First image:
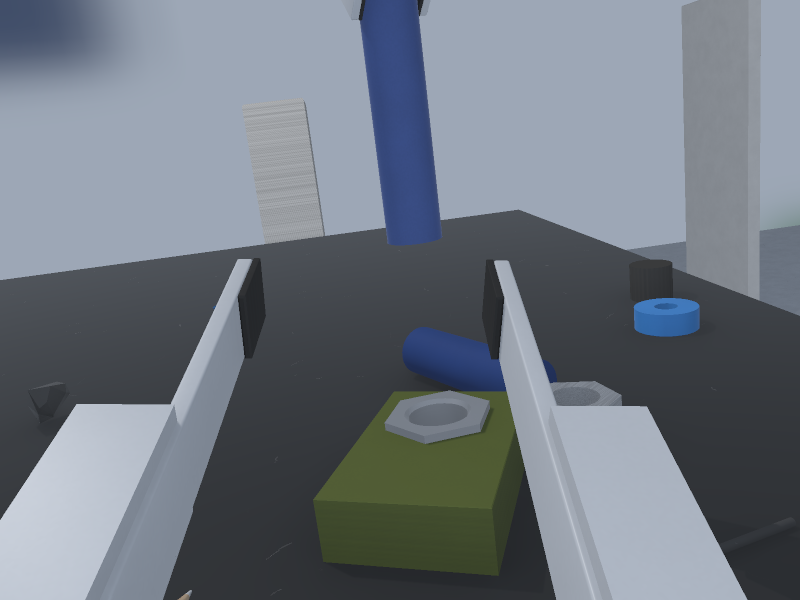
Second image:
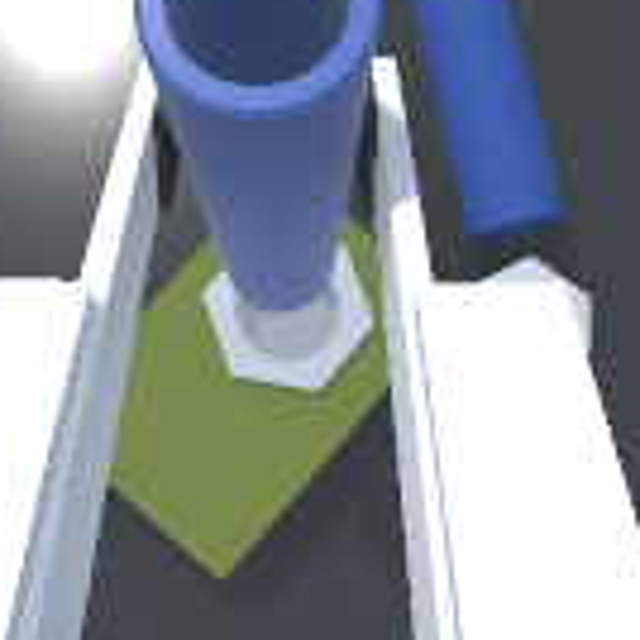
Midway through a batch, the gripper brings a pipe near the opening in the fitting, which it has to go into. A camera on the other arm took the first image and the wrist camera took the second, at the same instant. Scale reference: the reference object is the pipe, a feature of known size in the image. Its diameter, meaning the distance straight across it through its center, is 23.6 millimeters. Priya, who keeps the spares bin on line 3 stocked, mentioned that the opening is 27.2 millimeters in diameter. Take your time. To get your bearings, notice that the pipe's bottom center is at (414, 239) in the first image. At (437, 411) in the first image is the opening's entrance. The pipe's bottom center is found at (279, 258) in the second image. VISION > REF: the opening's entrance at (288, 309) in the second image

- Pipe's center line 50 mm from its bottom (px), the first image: (401, 120)
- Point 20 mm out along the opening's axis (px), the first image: (433, 370)
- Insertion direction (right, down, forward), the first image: [0.12, 0.96, 0.24]
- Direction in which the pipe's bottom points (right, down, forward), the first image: [0.12, 0.96, 0.24]
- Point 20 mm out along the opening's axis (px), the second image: (287, 299)
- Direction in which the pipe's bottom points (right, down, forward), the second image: [-0.01, 0.30, 0.95]
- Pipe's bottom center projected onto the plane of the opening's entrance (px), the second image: (284, 307)
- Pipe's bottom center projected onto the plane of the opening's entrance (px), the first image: (434, 411)
